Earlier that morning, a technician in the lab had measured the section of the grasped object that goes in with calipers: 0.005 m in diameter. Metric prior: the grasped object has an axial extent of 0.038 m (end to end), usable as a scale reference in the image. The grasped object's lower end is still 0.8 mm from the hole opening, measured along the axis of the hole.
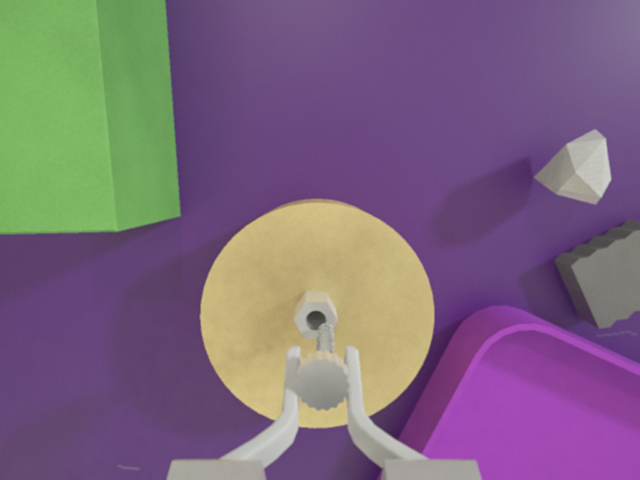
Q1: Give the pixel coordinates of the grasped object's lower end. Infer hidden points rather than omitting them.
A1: (326, 330)
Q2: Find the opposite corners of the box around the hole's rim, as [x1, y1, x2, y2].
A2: [305, 310, 326, 330]
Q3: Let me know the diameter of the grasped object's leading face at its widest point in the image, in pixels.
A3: 16 px
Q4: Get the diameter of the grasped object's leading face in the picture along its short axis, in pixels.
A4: 15 px
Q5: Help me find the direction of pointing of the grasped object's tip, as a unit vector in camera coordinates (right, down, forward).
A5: [0.05, -0.10, 0.99]
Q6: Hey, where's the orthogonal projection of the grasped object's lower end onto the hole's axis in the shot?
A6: (315, 321)
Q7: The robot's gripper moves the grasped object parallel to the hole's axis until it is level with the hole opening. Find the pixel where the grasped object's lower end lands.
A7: (325, 329)
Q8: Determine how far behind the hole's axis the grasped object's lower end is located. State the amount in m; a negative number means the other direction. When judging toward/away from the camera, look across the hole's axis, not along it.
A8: 0.0032
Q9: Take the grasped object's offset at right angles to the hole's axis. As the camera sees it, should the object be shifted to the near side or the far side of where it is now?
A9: the near side
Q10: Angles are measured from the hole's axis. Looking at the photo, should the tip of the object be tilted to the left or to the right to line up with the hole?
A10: To the left.
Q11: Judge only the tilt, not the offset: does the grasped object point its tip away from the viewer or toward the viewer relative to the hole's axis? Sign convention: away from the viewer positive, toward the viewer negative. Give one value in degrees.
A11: 3
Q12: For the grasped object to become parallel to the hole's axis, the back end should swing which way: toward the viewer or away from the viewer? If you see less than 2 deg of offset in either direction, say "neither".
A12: Away
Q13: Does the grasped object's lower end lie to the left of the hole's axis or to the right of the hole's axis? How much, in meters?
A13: Right, 0.0029 m
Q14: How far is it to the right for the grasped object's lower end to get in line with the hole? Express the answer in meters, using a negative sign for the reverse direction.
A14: -0.0029
